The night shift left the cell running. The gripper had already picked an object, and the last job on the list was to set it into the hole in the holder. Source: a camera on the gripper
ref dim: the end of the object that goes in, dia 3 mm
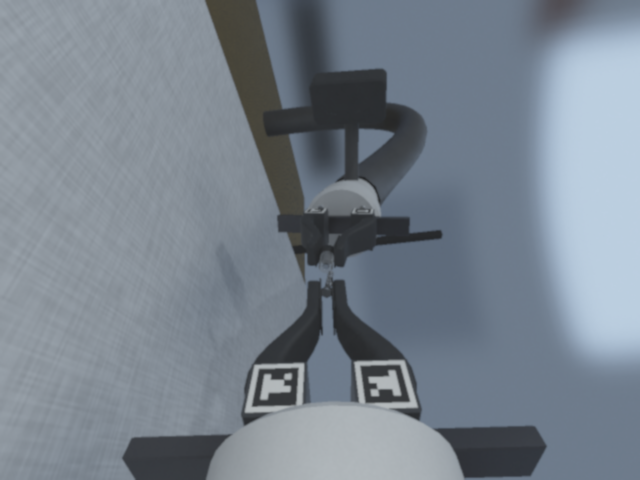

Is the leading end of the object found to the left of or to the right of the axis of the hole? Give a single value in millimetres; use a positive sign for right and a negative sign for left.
3
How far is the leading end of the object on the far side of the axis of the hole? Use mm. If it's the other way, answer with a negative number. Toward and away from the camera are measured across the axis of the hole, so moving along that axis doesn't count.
-6
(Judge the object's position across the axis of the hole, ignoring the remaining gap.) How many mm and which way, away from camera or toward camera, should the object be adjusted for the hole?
6 mm away from the camera.
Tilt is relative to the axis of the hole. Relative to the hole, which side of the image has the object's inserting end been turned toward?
Right
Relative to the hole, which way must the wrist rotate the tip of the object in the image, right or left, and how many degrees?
Left, 2.7 degrees
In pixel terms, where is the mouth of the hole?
(325, 266)
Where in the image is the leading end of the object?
(330, 273)
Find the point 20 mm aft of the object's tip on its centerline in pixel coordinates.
(326, 291)
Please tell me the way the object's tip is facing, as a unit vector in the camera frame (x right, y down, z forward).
[0.12, -0.31, 0.94]
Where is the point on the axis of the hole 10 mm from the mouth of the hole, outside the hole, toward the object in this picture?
(324, 273)
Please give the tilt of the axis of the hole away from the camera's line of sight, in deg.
23.3°
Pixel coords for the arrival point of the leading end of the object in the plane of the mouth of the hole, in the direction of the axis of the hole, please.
(332, 257)
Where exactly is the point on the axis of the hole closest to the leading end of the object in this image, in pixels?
(323, 282)
